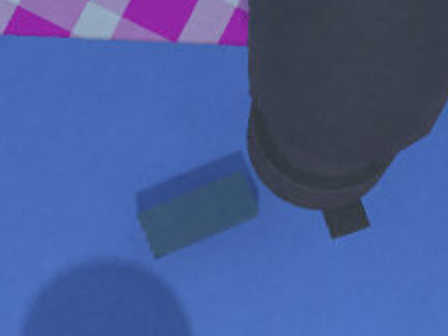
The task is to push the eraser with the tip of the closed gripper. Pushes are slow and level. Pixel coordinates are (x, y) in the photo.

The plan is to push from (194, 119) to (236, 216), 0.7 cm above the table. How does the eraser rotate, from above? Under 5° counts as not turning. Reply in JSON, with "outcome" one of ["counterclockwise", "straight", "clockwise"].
{"outcome": "clockwise"}
